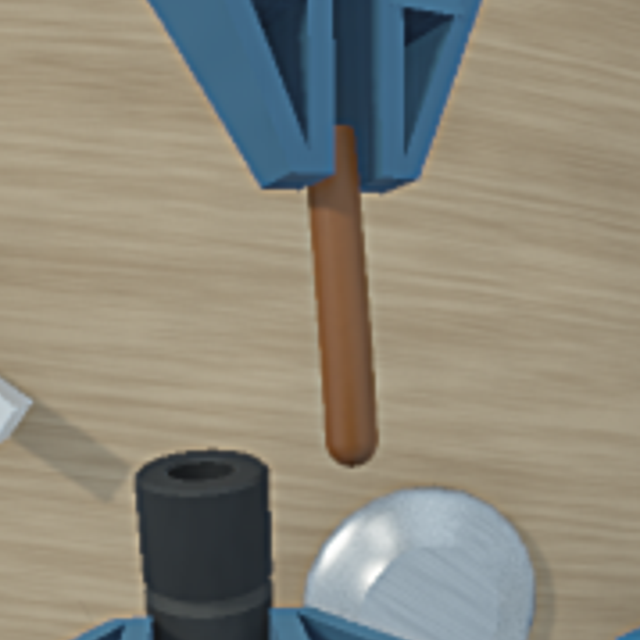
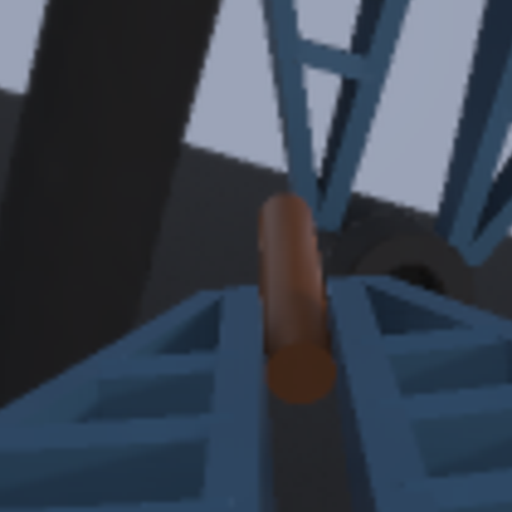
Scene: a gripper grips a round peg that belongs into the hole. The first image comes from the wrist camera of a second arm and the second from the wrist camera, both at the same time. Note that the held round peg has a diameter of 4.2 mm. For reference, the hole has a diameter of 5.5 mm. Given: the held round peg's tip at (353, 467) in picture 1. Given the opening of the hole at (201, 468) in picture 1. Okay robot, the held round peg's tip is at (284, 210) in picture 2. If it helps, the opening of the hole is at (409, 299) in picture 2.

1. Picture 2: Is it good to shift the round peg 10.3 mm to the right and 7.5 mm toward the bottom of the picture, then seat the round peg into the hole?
No. Swing the round peg's tail end 4° to the right and 14° toward the top of the picture, pivoting on its tip. Then make that move, and guide it straight in.
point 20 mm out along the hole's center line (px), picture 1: (184, 223)
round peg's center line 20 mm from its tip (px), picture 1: (335, 213)
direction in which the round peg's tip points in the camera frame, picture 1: [0.06, 1.00, 0.00]
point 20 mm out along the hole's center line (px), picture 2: (469, 358)
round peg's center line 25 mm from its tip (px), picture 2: (299, 360)
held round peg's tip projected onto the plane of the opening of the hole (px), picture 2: (283, 209)
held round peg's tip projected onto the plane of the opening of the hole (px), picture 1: (353, 476)
